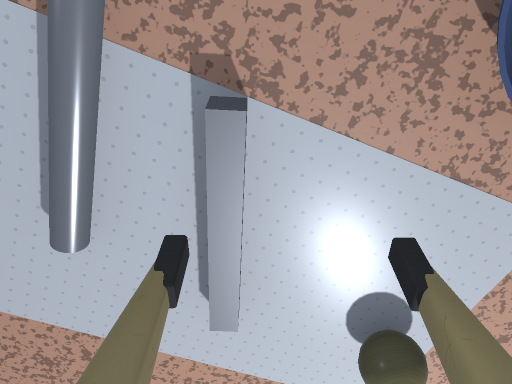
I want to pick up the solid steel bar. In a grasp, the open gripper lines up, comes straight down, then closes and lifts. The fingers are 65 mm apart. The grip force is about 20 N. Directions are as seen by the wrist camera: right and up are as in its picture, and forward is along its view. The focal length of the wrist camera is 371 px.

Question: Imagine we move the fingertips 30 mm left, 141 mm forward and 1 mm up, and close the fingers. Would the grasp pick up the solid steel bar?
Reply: Yes.

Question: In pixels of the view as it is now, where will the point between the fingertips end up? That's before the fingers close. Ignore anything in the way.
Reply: [229, 215]

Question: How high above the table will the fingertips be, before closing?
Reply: 10 mm

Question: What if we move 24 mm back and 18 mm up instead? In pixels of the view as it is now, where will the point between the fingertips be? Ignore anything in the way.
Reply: [297, 190]

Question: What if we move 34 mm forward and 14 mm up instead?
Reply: [281, 200]
